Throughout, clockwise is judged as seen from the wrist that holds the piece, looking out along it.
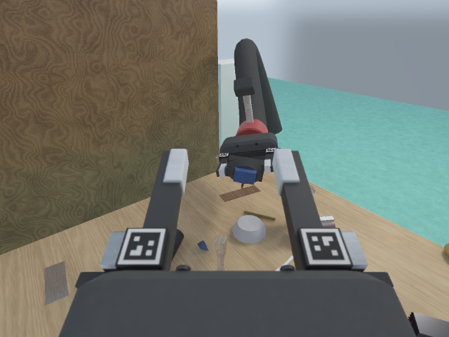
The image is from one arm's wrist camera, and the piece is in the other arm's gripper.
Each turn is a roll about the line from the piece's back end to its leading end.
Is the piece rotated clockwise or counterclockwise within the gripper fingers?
counterclockwise
